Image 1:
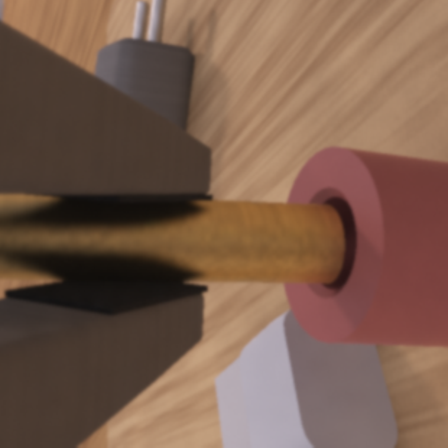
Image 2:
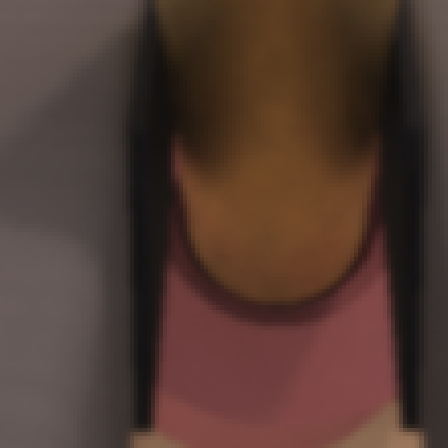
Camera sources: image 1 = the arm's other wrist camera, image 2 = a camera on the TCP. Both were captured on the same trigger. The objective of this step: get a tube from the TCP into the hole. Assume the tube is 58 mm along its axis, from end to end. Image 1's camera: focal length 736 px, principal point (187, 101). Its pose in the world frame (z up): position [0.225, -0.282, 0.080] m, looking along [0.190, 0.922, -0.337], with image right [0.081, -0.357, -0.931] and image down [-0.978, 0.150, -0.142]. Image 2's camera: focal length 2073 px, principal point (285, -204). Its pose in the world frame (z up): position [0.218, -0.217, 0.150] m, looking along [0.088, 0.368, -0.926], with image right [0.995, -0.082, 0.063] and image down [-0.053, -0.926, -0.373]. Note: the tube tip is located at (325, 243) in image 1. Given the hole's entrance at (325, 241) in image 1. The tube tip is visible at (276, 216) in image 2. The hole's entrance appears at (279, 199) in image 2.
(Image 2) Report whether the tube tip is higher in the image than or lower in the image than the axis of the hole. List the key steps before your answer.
Tip at (276, 216), hole at (279, 199)
Gap along the axis ≈ 0.6 mm
Pushed straight in, it lands at (276, 218)
Its miss has a component of 18.3 px down in the image
Scale that way ≈ 16.8 px/mm
Offset = 18.3 / 16.8 = 1.1 mm
Answer: lower

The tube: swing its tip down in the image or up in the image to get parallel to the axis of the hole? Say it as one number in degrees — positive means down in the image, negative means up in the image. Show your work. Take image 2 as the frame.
Tip at (276, 216)
30 mm back along its center line: (276, 47)
If it were straight, that would be at (315, 94)
The difference has a component of 47.2 px up in the image
At about 21.22 px/mm, that's 47.2 / 21.22 = 2.2 mm
Its rear end leans asin(2.2 / 30) = 4° that way, so its tip points down in the image
Answer: -4

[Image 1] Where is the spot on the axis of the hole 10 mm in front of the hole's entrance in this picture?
(259, 235)

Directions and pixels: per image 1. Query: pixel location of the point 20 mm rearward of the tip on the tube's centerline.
(182, 239)

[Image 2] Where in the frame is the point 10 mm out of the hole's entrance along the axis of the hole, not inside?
(290, 164)

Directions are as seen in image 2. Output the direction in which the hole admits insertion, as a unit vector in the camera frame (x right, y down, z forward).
[-0.06, 0.37, 0.93]

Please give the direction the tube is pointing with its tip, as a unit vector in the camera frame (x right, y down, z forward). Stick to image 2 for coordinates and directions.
[0.00, 0.44, 0.90]

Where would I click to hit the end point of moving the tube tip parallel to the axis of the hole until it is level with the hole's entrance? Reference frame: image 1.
(330, 244)
